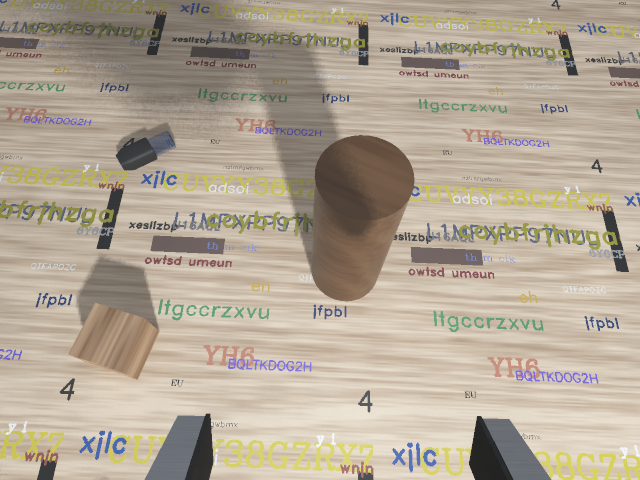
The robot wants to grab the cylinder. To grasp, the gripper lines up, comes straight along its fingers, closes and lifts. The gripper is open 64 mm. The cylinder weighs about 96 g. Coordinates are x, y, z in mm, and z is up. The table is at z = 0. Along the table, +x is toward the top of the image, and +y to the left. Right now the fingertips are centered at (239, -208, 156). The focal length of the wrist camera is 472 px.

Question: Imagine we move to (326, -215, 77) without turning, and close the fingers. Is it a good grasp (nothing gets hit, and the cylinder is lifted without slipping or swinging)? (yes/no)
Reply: no

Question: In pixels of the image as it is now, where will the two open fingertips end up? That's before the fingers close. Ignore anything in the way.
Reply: (273, 246) and (407, 249)

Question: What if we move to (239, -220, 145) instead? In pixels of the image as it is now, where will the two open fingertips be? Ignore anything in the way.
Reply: (263, 439) and (502, 441)
